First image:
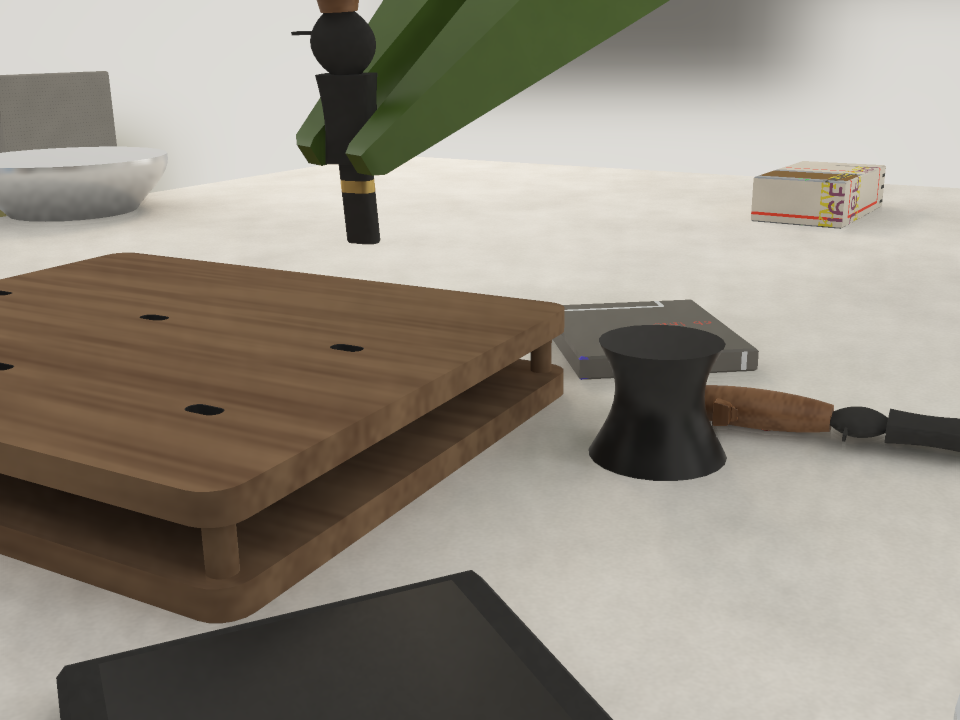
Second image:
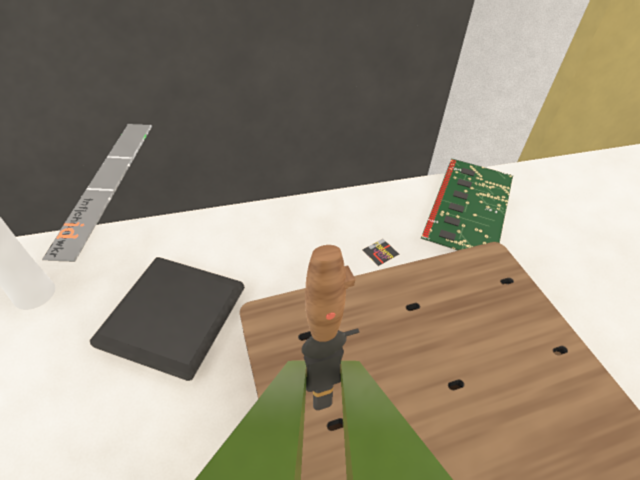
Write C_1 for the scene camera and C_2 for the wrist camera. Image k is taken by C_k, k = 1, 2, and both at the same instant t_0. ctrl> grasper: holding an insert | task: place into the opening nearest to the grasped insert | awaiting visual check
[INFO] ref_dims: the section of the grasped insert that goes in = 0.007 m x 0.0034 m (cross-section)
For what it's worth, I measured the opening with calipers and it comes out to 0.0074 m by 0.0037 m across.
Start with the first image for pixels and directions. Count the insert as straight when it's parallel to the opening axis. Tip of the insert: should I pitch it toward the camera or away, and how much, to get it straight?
Toward, 4°
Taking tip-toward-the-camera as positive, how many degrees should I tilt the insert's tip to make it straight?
4 degrees
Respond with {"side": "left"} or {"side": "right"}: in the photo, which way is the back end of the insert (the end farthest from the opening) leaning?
{"side": "left"}
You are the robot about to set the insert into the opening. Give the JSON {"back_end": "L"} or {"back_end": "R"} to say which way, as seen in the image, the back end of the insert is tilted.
{"back_end": "L"}
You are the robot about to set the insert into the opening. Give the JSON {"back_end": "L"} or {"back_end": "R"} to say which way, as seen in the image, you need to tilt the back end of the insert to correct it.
{"back_end": "R"}
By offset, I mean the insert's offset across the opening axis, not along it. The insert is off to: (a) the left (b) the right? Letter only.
b
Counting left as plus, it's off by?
-4.4 mm
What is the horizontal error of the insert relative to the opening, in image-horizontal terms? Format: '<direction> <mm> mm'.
right 4.4 mm
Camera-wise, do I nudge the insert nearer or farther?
farther
